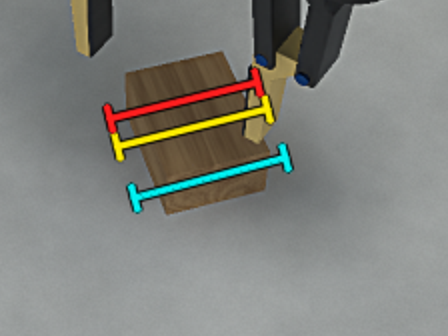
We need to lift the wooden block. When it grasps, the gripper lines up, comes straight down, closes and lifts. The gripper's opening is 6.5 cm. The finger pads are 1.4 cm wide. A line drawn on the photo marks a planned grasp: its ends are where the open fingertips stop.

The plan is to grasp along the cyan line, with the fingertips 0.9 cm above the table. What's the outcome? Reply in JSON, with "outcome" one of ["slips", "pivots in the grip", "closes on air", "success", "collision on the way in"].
{"outcome": "success"}
